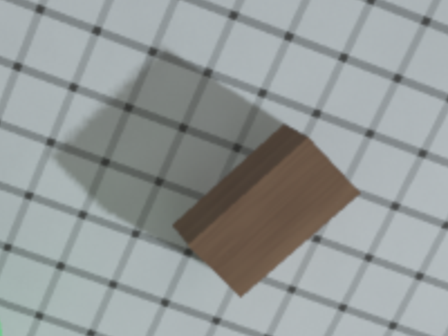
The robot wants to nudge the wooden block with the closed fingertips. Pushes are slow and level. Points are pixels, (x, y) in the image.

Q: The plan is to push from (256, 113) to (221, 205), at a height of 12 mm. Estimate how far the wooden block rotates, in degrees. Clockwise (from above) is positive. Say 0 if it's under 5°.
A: -13
